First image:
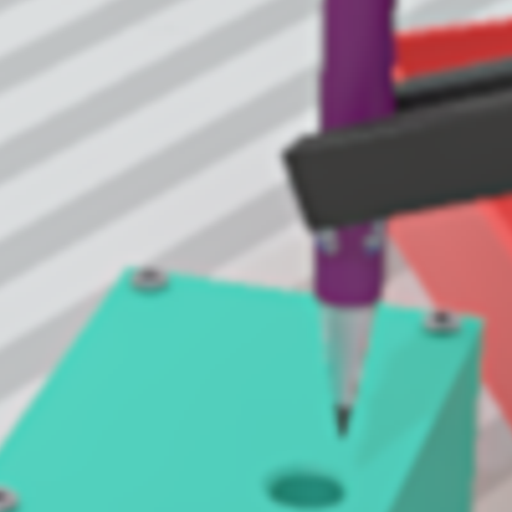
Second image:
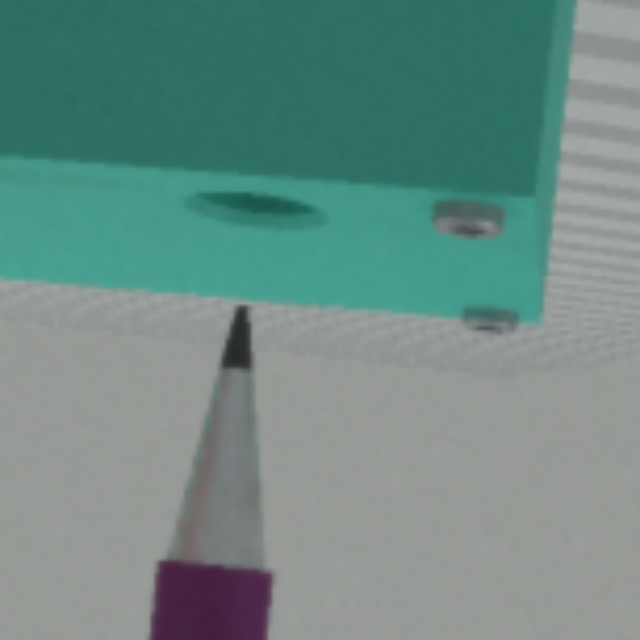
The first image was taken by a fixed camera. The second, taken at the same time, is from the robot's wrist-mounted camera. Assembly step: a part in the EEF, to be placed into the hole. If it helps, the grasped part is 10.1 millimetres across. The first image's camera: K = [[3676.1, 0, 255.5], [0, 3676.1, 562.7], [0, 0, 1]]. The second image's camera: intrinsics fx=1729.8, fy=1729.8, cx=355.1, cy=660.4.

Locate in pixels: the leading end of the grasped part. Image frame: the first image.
(342, 436)

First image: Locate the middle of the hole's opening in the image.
(307, 486)

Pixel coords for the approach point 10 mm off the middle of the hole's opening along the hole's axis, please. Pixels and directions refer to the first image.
(309, 423)

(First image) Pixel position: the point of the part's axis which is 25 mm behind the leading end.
(348, 275)

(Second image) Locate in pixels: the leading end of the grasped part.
(242, 305)

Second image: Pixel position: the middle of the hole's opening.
(256, 211)

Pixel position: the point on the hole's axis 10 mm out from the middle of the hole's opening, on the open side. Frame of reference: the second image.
(244, 324)

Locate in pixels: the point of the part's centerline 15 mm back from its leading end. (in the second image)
(224, 480)

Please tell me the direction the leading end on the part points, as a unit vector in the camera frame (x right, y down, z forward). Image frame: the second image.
[0.11, -0.99, -0.03]

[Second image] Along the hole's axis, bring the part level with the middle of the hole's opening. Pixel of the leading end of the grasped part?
(253, 198)

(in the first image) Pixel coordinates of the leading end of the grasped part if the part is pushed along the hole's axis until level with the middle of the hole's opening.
(339, 493)

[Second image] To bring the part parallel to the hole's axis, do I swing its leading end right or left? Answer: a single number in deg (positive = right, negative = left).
0

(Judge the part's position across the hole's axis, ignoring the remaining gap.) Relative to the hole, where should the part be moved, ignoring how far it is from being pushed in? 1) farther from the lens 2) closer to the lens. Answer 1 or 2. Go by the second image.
1

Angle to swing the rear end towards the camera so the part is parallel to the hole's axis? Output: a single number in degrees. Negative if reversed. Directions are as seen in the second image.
0

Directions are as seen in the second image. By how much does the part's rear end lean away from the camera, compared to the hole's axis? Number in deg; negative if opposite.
0
